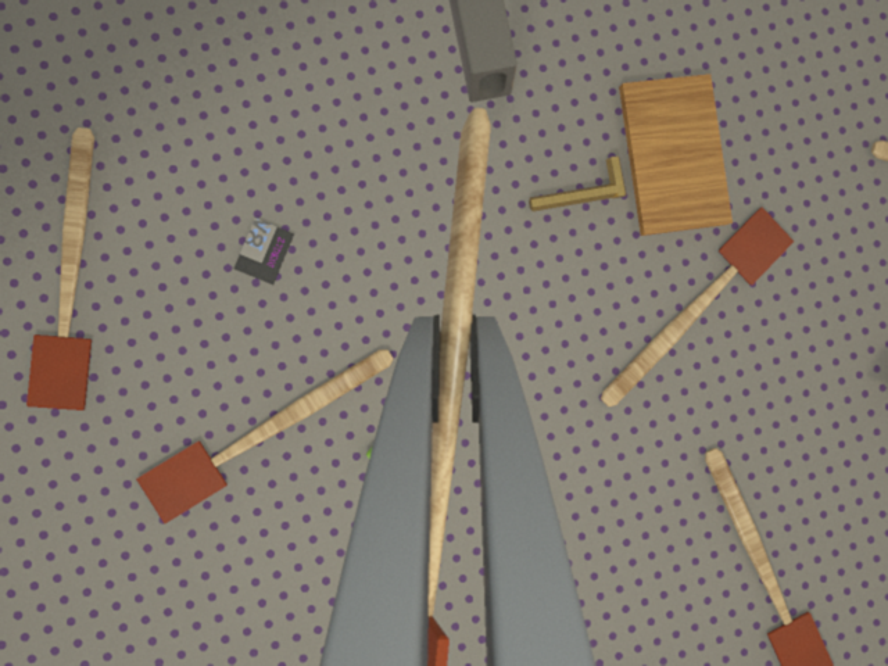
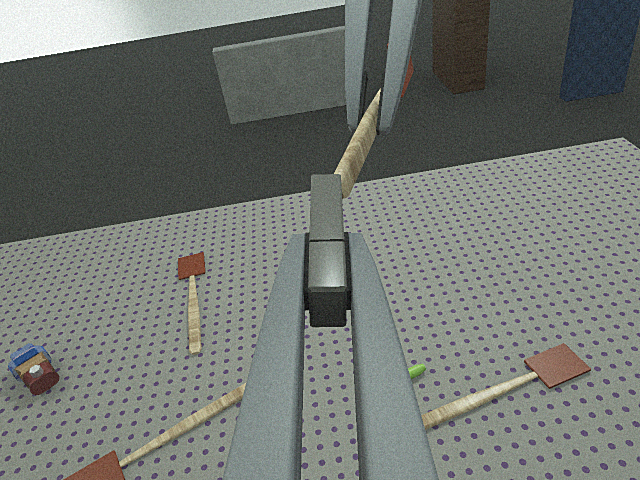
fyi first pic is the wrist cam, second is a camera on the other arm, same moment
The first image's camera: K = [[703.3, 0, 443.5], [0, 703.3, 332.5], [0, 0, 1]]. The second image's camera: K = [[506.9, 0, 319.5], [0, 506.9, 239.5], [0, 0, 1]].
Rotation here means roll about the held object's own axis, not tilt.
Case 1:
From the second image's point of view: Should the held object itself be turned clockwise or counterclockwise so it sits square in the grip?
Clockwise
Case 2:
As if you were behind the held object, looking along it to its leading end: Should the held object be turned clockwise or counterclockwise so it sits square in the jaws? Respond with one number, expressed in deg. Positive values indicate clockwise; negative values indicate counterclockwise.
-17
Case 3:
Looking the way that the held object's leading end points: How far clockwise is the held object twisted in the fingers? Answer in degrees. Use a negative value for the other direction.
17
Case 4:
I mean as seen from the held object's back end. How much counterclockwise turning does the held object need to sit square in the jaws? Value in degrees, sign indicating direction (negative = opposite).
17
